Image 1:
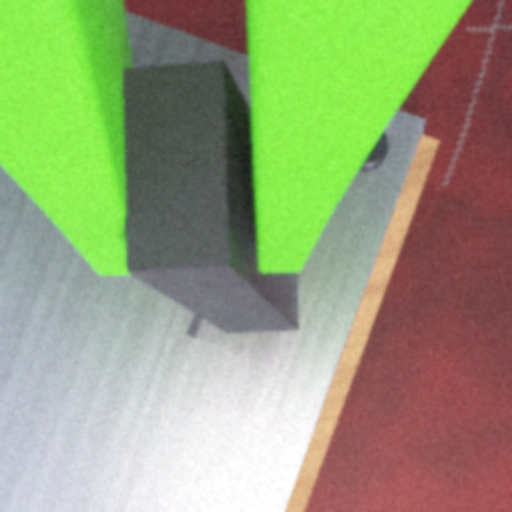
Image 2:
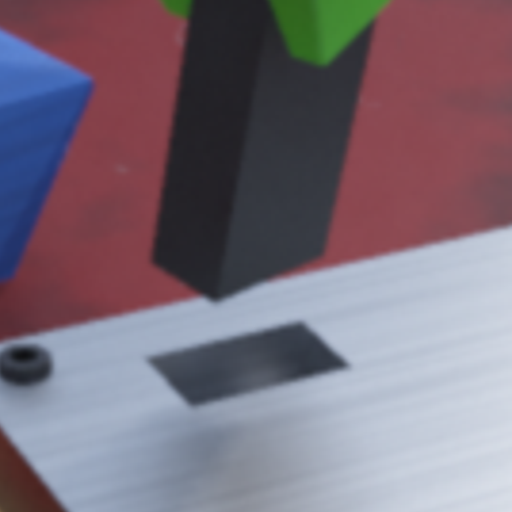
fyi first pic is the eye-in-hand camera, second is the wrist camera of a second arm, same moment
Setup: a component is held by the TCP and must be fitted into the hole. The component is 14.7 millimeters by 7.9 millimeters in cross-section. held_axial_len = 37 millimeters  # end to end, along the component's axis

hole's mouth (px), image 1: (249, 281)
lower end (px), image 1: (261, 262)
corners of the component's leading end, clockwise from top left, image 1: (223, 194), (296, 190), (299, 330), (227, 333)
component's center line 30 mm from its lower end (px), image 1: (196, 191)
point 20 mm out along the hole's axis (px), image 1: (241, 232)
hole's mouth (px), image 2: (248, 362)
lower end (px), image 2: (238, 260)
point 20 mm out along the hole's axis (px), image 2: (252, 155)
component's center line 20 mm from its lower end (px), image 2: (278, 48)
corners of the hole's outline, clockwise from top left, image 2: (143, 357), (302, 320), (353, 367), (190, 407)
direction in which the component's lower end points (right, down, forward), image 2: [-0.18, 0.72, 0.67]
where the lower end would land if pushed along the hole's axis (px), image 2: (236, 355)
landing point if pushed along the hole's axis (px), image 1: (263, 283)
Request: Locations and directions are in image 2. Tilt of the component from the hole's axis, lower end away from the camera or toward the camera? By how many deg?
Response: away, 2.9 degrees
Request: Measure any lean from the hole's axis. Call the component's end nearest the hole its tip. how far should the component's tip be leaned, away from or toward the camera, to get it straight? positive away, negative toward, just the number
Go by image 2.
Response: -2.9°
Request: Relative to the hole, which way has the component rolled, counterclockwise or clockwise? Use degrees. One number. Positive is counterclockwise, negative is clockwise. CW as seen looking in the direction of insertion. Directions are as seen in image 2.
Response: 21.0
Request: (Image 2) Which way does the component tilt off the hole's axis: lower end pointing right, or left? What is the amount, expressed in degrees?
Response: left, 8.7 degrees
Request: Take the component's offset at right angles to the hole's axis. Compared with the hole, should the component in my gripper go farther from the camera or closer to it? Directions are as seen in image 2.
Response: It should go closer to the camera.
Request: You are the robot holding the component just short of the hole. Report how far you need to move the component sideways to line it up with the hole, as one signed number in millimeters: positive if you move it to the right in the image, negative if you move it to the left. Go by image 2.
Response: +1.1 mm
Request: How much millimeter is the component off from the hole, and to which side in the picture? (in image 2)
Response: 1.1 mm to the left
